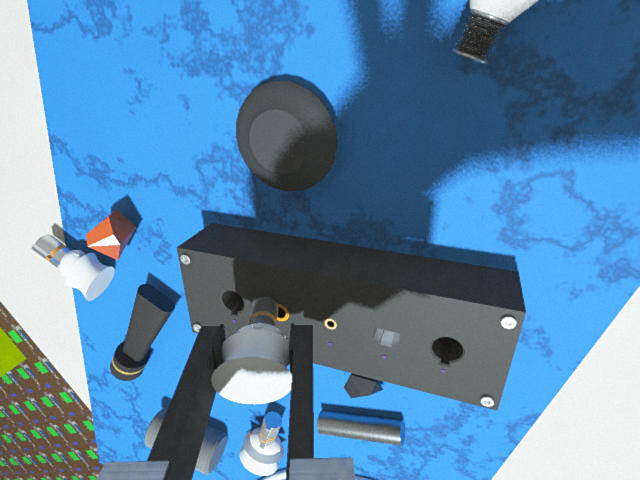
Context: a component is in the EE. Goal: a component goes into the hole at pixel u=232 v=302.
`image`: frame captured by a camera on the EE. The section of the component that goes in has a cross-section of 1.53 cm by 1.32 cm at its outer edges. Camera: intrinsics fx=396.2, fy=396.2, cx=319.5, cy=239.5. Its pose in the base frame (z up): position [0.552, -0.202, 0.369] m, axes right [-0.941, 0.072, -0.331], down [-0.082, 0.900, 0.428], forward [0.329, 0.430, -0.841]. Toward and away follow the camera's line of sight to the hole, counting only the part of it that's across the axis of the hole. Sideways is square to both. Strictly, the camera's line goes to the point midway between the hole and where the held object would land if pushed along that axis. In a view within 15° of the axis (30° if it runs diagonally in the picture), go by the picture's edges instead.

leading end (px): [265, 307]
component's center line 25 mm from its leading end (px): [259, 339]
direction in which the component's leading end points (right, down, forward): [-0.02, -0.42, 0.91]
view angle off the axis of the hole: 47°
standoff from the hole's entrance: 2 mm
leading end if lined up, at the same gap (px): [229, 304]
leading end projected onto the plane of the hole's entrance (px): [267, 304]
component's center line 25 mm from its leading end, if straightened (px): [241, 338]
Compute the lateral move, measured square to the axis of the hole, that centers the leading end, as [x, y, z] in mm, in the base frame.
[21.3, 1.9, 0.0]
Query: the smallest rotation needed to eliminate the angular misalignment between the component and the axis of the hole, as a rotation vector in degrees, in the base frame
[0, 21, 0]
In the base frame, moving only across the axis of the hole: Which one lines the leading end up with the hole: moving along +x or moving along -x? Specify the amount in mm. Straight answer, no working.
21 mm +x
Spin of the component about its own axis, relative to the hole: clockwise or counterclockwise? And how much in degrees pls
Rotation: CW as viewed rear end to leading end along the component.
0°
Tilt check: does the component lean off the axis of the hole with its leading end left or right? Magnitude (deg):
15° left
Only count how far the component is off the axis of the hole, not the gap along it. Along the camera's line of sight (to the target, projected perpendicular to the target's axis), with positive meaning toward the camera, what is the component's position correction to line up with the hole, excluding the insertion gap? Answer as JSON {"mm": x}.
{"mm": -15}
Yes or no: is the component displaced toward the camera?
Yes
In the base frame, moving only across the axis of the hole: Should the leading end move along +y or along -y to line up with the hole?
+y
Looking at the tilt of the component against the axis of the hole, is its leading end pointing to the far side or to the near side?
far side
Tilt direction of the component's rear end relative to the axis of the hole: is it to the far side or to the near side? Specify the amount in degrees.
14° to the near side
